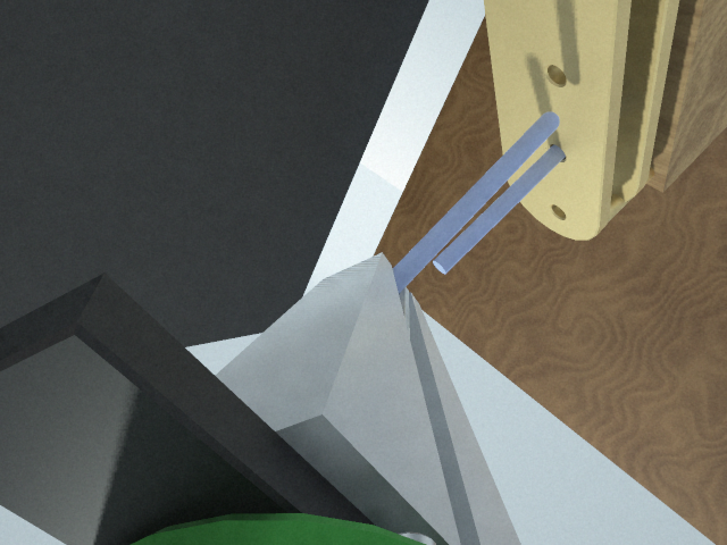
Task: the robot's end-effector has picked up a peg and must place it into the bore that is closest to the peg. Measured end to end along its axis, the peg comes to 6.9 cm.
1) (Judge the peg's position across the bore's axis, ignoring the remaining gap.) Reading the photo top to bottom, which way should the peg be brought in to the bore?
Toward the top
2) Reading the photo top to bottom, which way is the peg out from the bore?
Toward the bottom
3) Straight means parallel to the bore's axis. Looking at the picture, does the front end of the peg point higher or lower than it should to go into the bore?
higher
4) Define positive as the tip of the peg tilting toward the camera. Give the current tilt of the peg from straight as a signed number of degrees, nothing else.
-3.2
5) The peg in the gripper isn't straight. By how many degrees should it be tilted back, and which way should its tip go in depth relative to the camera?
3.2°, tip toward the camera
